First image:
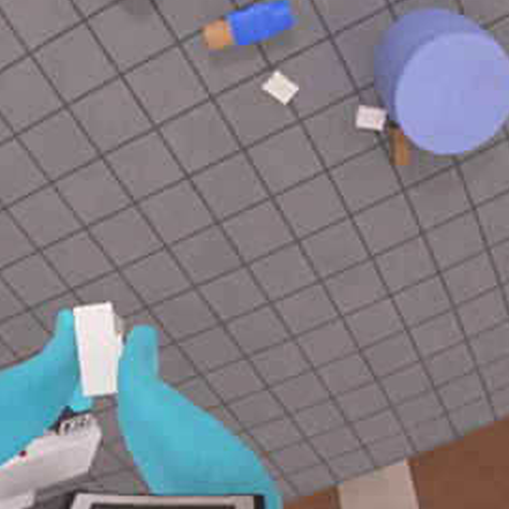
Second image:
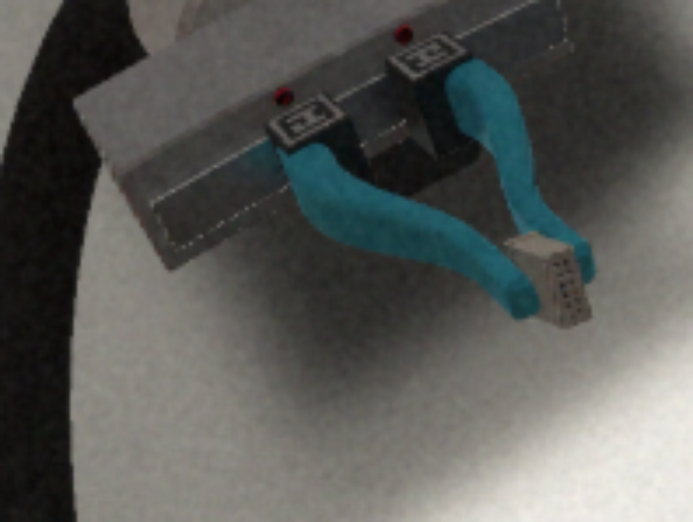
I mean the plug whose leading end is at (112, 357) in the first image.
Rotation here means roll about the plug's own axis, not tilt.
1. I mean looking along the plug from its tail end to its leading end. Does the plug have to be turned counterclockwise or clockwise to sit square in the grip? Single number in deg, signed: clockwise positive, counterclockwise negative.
8

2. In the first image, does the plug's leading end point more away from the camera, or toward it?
away

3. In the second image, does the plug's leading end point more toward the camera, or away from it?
toward

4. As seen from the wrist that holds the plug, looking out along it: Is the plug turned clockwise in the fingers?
no
